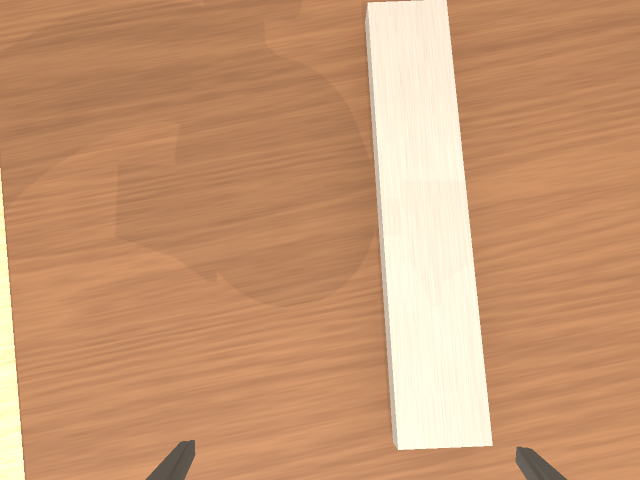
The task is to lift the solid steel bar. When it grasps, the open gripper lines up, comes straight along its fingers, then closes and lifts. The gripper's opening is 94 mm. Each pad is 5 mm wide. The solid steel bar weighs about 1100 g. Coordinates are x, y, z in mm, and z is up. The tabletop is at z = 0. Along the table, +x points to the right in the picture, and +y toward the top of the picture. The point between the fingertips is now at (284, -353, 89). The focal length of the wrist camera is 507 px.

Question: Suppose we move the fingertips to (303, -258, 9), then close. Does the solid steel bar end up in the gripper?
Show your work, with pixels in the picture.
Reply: Open fingertips: (284, 206) and (478, 209)
Their height above the table: 9 mm
Way in: clear.
The fingers overlap it by 8 mm from their tips.
Width at the pads: 40 mm
Once gripped, the pads press on it head-on.
Weight: about 1100 g
Center of mass: (421, 208)
The pads can hold that.
Answer: Yes
